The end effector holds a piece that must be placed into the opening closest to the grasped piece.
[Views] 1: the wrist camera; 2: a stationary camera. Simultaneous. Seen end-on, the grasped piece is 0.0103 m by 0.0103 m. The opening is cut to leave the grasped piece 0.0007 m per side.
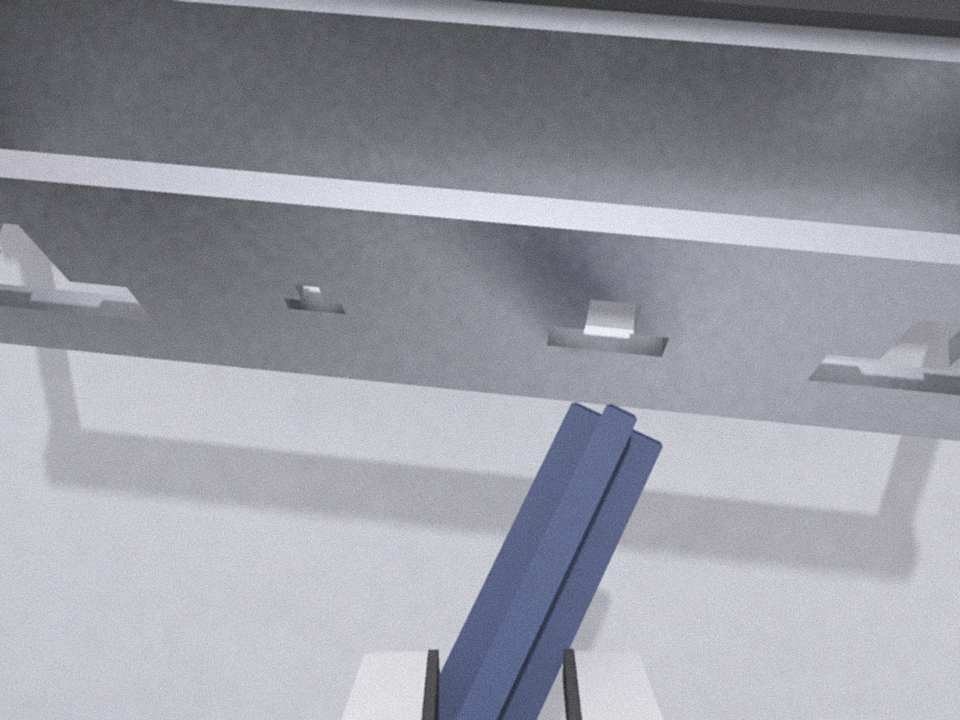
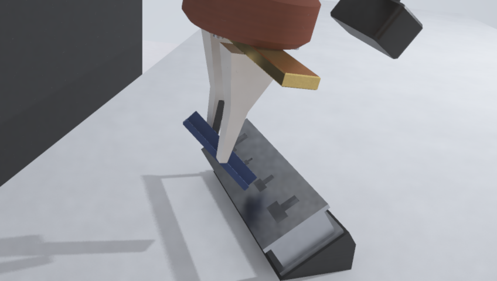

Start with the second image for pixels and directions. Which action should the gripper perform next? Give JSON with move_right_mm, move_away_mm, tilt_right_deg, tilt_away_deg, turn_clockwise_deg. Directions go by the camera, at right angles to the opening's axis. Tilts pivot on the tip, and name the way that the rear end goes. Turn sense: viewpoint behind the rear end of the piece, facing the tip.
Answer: {"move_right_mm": 7.4, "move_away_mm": 2.5, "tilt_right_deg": 9, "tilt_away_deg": -20, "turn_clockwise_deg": 0}
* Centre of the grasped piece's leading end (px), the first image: [619, 418]
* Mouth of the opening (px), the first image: [609, 328]
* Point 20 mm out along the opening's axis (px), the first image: [594, 531]
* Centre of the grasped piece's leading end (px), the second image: [250, 183]
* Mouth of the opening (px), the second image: [264, 181]
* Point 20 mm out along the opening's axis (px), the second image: [249, 157]
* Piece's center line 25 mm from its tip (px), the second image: [221, 151]
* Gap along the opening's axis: 6 mm
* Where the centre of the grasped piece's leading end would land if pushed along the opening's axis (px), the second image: [255, 190]
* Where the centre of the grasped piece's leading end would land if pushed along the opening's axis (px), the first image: [623, 359]
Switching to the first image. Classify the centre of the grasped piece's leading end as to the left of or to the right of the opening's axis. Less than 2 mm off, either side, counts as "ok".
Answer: ok
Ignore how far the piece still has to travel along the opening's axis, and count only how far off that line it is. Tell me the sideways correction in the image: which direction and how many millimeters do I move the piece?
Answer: Left, 2 mm
